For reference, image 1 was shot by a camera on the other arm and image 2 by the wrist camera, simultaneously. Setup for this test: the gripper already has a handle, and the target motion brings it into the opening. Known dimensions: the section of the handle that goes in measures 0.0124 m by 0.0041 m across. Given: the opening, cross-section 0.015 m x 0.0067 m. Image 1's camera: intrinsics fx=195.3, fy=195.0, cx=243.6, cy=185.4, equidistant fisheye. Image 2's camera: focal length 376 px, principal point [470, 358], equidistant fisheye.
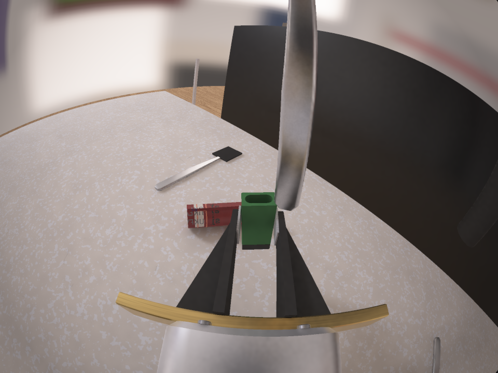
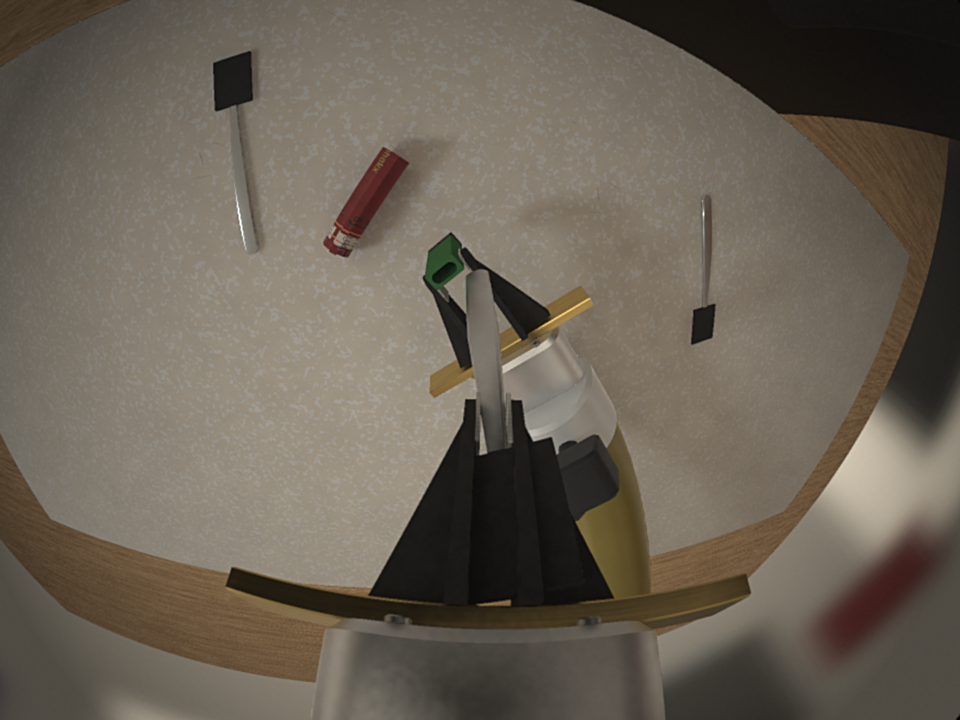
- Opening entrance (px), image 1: [258, 198]
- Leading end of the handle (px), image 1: [285, 208]
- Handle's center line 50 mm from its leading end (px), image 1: [297, 109]
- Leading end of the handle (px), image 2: [475, 272]
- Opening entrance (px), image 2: [444, 272]
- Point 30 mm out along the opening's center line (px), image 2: [443, 298]
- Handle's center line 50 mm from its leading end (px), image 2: [482, 325]
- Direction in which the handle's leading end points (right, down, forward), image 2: [-0.04, -0.61, 0.79]
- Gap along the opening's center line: 2 mm
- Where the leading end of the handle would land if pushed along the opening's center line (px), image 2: [475, 271]
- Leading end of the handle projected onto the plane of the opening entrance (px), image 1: [284, 211]
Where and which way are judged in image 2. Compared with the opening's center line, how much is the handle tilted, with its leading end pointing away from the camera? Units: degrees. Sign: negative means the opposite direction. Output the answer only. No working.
-2
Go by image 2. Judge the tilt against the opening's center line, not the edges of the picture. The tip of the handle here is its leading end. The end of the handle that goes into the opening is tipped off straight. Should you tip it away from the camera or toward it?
away
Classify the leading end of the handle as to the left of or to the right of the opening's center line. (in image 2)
Right
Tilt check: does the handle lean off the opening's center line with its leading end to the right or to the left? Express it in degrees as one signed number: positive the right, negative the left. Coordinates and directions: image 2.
+1
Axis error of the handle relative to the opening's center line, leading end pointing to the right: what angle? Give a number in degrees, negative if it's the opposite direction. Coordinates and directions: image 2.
+1
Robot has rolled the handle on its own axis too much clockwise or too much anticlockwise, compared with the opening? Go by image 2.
clockwise
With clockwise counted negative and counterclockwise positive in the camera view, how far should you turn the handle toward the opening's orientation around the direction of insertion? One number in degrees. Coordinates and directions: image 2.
+21°
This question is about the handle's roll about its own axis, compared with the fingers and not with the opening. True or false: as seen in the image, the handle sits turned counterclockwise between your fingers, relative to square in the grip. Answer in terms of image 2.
True
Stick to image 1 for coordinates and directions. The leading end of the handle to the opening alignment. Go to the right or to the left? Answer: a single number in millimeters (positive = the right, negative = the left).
-14
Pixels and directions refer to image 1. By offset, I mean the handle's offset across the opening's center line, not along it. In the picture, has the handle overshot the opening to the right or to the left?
It has overshot to the right.
